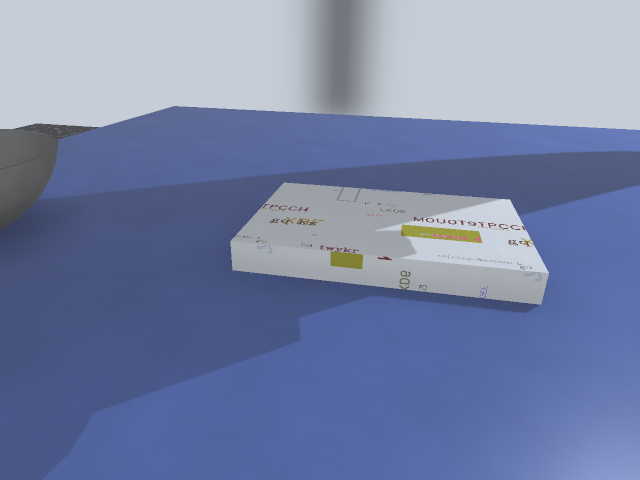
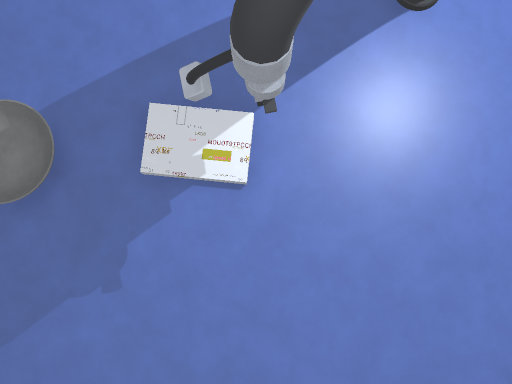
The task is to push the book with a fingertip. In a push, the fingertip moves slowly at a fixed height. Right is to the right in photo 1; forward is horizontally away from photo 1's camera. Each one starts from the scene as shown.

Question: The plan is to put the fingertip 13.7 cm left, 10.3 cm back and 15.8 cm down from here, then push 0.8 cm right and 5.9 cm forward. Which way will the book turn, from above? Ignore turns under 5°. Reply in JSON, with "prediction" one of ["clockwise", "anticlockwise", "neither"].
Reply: {"prediction": "clockwise"}

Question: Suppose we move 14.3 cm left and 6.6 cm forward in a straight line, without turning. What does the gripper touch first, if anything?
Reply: Nothing

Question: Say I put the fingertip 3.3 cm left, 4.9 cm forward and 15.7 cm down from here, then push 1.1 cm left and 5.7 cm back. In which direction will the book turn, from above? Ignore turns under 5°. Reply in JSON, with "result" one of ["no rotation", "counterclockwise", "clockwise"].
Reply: {"result": "clockwise"}

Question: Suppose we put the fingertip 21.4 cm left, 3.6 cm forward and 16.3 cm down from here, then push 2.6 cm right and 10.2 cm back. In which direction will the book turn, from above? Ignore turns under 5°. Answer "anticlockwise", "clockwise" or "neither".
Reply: anticlockwise

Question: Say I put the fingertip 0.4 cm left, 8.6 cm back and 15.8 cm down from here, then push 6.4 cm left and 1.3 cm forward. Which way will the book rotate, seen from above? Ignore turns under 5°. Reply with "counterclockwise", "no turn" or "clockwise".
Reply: clockwise

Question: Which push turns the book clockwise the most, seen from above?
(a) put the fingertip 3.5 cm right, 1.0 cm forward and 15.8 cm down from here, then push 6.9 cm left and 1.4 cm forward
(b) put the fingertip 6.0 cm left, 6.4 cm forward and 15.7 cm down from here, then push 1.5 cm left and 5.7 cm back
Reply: (b)

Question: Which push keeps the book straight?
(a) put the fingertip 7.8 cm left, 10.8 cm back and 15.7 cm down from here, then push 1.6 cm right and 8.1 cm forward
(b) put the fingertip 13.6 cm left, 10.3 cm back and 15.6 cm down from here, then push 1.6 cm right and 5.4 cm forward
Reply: (b)

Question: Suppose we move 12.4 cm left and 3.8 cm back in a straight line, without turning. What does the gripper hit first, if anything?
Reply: Nothing
